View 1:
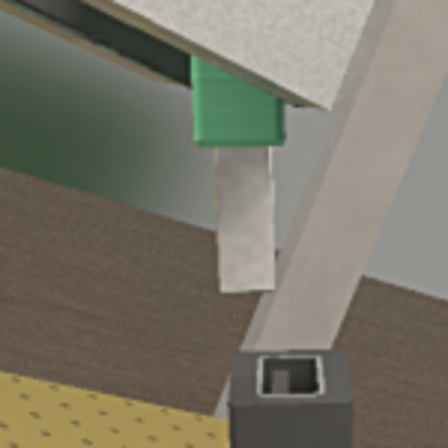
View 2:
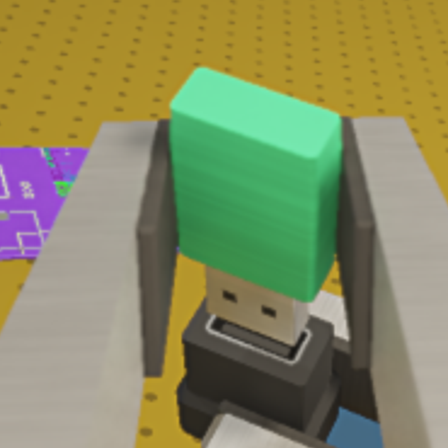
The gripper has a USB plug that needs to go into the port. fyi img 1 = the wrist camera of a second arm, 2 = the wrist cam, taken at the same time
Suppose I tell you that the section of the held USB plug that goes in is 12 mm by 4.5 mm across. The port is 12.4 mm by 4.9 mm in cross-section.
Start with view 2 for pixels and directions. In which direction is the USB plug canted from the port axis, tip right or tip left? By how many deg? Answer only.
0.1° left
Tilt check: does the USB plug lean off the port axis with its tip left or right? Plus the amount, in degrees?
0.1° left
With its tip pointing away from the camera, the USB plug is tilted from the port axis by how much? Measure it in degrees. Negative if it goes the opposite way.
0.1
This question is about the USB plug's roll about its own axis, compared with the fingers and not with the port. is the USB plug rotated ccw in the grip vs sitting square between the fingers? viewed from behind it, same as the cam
no
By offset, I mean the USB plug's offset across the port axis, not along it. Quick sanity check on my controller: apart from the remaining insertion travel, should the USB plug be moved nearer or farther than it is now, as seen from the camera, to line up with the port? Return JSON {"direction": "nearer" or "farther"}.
{"direction": "farther"}
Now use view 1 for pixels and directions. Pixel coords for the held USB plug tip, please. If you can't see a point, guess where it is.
(248, 278)
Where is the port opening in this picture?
(290, 375)
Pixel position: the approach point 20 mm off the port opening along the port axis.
(283, 146)
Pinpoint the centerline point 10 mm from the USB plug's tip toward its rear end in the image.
(244, 160)
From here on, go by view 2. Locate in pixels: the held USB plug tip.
(257, 315)
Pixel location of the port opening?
(258, 330)
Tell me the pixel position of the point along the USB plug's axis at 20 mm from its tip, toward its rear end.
(256, 217)
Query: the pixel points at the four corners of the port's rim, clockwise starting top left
(225, 300), (308, 333), (293, 362), (208, 328)
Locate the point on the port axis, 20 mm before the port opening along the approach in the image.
(257, 239)
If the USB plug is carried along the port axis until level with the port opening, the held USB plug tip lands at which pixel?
(258, 354)
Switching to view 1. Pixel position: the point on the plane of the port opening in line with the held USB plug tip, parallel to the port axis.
(252, 381)
